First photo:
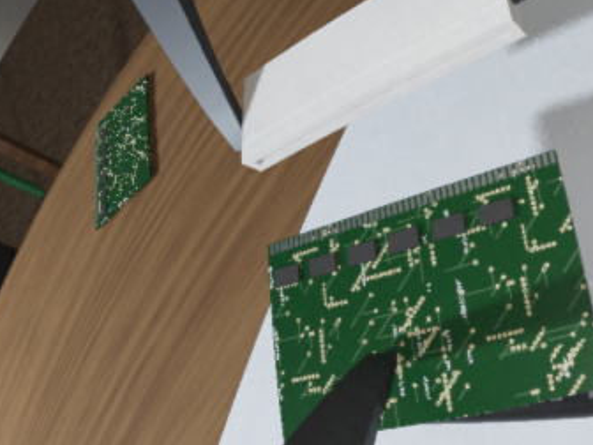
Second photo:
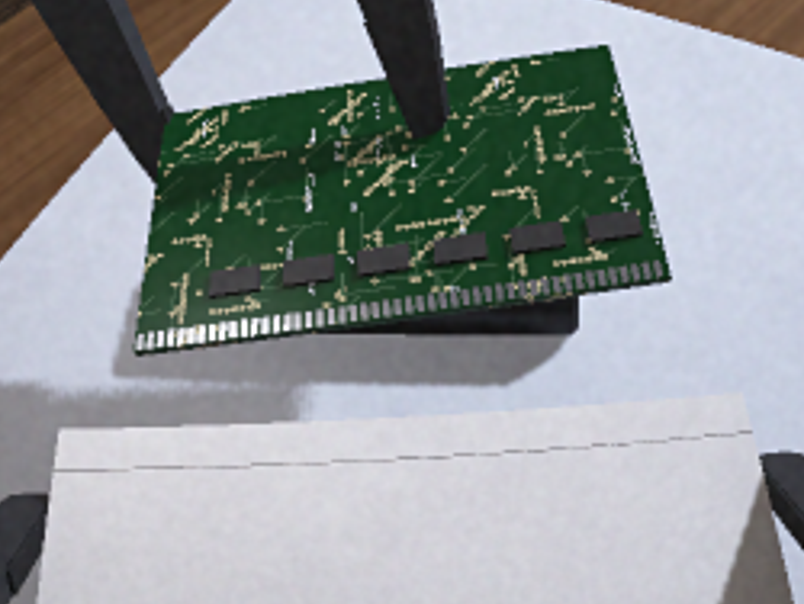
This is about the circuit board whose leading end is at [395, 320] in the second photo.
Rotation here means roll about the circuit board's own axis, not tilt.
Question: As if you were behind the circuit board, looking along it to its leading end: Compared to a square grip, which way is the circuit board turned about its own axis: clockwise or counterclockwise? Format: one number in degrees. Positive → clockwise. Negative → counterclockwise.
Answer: -20

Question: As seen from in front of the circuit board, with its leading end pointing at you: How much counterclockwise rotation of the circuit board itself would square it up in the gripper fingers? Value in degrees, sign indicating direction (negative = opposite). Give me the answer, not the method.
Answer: 20

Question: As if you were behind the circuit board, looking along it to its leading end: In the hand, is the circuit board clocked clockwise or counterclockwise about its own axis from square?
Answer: Counterclockwise

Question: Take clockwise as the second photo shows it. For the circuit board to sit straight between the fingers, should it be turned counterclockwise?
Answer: Yes
